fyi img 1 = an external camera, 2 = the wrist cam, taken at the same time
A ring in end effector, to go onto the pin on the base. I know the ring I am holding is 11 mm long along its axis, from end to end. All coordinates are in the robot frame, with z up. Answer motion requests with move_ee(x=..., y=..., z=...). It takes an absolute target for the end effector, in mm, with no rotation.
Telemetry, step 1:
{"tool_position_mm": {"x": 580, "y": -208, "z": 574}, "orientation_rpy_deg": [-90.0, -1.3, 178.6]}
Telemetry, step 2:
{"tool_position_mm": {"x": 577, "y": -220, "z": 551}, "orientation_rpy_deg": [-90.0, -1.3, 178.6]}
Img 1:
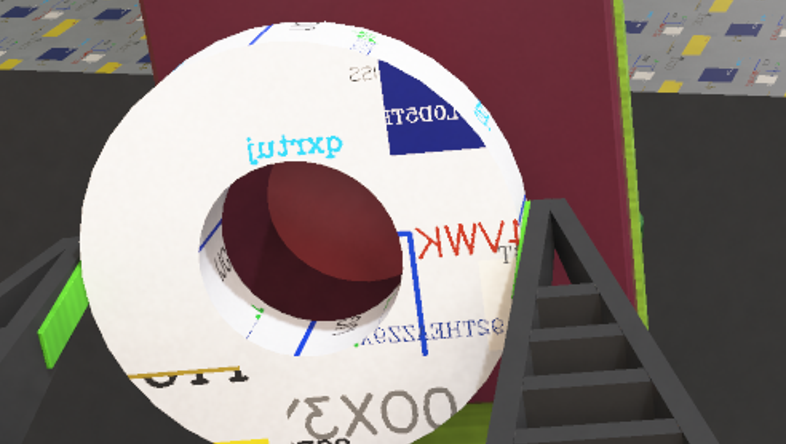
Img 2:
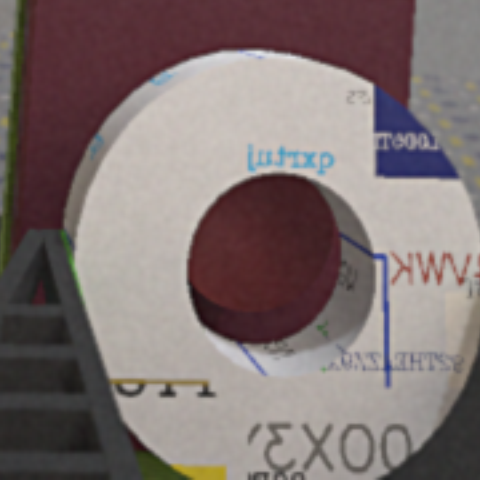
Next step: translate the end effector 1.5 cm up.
move_ee(x=577, y=-220, z=566)
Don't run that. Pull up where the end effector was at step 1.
{"x": 580, "y": -208, "z": 574}
